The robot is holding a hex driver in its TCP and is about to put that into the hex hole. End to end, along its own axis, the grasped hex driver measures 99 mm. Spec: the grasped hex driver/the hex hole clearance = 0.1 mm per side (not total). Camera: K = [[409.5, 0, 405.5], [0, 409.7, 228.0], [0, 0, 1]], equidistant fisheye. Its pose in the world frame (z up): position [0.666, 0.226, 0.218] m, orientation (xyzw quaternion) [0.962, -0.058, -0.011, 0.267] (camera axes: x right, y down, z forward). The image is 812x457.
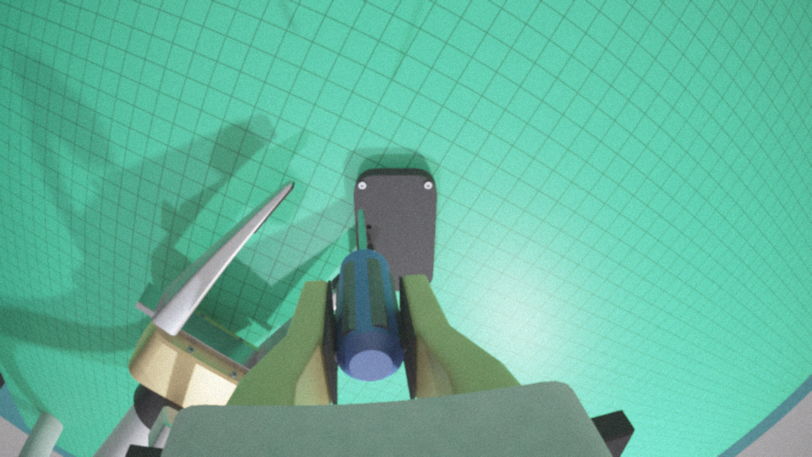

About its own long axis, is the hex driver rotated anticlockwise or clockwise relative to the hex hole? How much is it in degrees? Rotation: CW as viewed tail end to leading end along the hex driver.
Can't tell exactly from this view: somewhere between 16° clockwise and 36° anticlockwise. I'd look again from closer, or from another side.
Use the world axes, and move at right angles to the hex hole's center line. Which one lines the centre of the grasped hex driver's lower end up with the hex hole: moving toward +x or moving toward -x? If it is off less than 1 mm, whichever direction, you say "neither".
-x
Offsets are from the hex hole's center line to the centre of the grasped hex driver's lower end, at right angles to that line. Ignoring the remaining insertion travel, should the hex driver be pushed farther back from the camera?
Yes.
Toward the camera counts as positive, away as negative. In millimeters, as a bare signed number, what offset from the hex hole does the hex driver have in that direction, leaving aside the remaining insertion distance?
35.9
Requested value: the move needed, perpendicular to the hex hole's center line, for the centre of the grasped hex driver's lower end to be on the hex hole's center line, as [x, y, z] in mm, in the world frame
[-5.8, -35.8, 0.0]
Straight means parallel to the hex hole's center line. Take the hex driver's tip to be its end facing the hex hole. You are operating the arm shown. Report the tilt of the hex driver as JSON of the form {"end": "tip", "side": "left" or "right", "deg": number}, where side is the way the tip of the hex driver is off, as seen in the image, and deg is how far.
{"end": "tip", "side": "left", "deg": 5}
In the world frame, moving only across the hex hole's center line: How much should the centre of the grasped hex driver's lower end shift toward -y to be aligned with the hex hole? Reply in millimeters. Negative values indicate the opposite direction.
35.8
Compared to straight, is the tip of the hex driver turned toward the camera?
No
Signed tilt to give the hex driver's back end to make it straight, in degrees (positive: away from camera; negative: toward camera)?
+8°
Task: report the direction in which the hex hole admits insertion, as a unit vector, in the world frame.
[0.00, 0.00, -1.00]
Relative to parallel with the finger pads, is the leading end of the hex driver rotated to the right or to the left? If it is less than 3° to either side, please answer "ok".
ok
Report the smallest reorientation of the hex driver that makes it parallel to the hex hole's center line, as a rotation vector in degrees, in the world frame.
[6, -7, 0]
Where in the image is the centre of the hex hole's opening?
(368, 227)
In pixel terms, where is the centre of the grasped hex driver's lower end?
(361, 212)
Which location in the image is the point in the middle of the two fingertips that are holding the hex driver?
(367, 313)
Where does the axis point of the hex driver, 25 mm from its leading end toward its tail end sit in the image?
(362, 235)
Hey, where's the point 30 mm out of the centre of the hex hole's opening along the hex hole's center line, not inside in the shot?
(365, 256)
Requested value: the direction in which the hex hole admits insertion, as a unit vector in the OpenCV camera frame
[-0.01, -0.51, 0.86]
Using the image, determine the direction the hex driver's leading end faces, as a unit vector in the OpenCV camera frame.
[-0.12, -0.40, 0.91]
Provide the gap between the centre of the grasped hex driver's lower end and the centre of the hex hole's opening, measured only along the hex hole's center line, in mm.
47.9
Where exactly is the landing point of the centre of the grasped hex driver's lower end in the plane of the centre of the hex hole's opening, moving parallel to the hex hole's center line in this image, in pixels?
(368, 170)
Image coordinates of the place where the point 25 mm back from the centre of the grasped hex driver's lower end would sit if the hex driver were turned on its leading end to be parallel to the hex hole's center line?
(355, 242)
